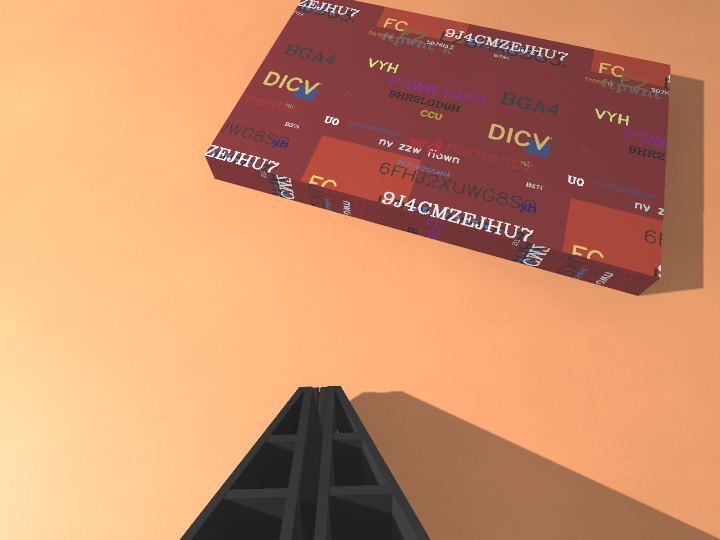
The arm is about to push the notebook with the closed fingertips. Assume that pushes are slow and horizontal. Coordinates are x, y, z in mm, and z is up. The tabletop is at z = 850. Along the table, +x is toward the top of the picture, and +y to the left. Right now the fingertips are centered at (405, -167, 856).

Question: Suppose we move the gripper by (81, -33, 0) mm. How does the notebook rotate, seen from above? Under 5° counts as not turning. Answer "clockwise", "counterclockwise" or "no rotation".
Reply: no rotation
